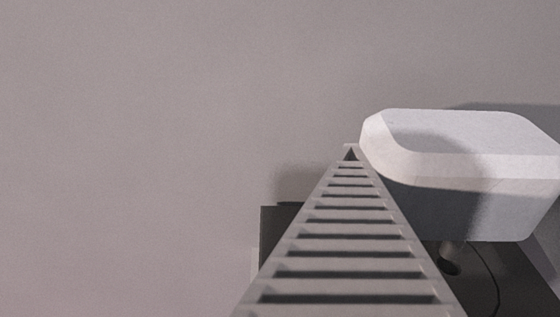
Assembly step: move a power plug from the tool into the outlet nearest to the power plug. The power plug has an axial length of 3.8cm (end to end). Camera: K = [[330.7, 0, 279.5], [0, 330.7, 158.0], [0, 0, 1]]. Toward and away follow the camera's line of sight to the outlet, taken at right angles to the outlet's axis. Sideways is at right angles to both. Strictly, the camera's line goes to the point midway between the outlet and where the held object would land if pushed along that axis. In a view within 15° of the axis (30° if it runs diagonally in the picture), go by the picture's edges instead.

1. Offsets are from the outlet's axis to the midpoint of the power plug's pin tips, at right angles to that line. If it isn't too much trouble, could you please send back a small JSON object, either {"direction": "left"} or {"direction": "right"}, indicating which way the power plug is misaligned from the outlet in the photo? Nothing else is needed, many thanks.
{"direction": "left"}
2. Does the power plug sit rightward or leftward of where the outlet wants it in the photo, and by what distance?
Leftward, 1 mm
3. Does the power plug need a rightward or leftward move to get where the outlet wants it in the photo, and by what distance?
Rightward, 1 mm
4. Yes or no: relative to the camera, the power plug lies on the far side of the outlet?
Yes
